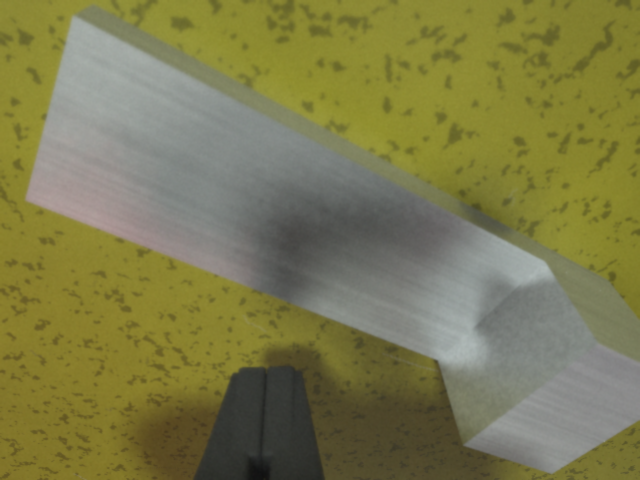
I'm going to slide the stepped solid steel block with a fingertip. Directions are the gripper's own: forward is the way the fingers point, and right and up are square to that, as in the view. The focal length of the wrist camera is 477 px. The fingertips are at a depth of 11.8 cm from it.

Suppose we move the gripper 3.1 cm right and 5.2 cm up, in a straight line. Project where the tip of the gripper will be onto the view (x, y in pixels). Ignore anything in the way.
(416, 203)

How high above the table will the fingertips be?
2.4 cm

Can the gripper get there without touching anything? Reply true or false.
true

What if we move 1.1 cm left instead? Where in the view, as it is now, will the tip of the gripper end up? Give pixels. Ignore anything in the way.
(222, 383)

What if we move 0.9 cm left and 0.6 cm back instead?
(229, 402)

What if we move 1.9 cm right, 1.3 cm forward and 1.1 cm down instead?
(340, 367)

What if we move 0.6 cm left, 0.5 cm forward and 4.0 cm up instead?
(227, 242)
